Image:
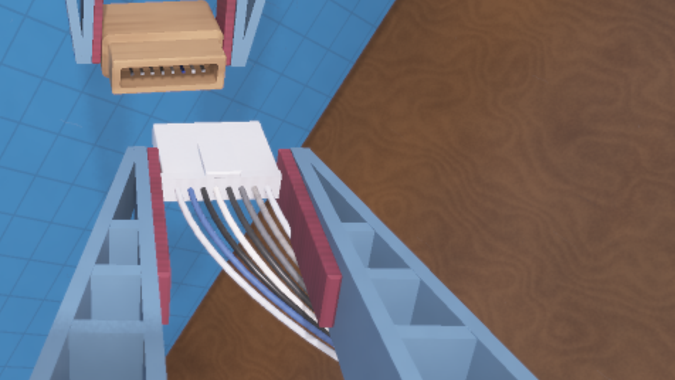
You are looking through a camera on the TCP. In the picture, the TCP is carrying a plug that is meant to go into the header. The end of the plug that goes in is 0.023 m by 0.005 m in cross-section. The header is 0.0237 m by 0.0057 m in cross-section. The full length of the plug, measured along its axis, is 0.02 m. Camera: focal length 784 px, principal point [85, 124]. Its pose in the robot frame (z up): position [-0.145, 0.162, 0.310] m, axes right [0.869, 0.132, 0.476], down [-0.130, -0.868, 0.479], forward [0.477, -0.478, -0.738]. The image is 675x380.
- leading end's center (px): [205, 131]
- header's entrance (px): [169, 75]
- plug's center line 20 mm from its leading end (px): [222, 188]
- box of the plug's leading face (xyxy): [151, 120, 259, 142]
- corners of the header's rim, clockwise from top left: [120, 68], [218, 63], [216, 83], [120, 88]
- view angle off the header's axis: 33°
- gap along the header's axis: 23.6 mm
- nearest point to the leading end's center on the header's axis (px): [187, 132]
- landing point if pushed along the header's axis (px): [185, 75]
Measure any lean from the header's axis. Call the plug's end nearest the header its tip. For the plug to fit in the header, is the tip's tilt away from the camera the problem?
Yes
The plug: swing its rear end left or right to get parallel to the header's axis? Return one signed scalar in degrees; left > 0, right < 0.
-2
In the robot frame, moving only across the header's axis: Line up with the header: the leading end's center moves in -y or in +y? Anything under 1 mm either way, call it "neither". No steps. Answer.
neither
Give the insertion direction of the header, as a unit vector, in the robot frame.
[0.40, 0.09, -0.91]
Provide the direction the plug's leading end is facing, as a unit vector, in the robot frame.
[0.44, 0.07, -0.90]
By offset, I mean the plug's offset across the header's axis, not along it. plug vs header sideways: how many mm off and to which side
3.7 mm, right
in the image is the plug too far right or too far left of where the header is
too far right
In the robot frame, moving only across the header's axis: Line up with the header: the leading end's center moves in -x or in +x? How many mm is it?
-x, 3.6 mm
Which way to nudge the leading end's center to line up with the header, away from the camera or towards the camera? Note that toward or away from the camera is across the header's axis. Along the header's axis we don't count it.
towards
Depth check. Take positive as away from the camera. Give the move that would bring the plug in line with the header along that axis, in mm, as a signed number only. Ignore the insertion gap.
-1.4
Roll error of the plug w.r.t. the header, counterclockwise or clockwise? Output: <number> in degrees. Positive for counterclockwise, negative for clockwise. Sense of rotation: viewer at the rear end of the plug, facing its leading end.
0
